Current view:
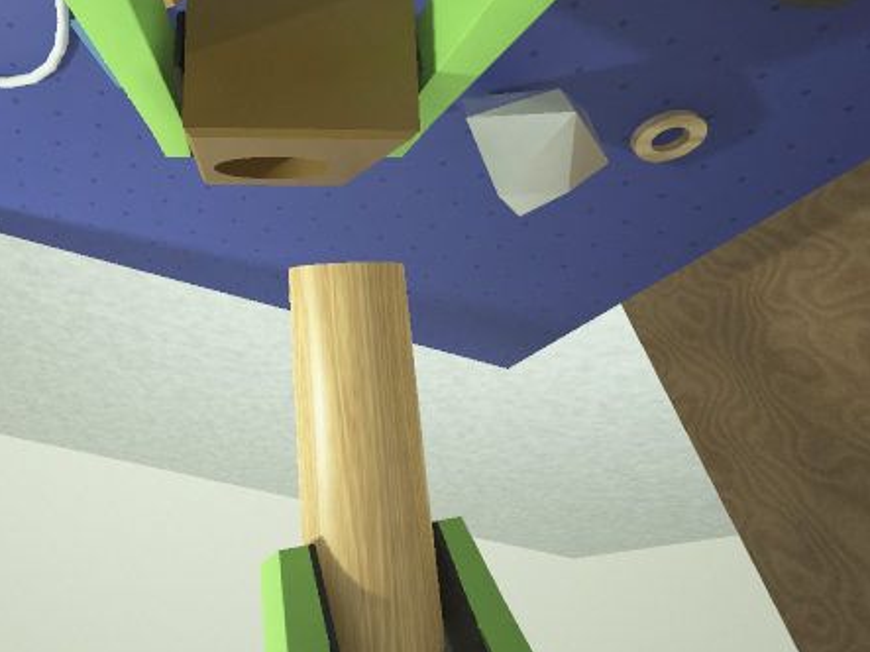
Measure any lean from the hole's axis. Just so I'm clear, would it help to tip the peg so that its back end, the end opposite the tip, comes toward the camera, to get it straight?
No

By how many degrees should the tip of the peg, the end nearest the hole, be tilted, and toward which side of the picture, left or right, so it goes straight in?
3° to the right

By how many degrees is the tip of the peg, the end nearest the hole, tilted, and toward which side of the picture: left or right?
3° to the left

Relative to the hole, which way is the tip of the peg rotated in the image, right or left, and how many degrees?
Left, 3 degrees

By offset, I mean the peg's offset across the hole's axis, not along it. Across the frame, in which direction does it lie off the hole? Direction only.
right

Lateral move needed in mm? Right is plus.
-19.7 mm

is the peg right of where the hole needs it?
yes
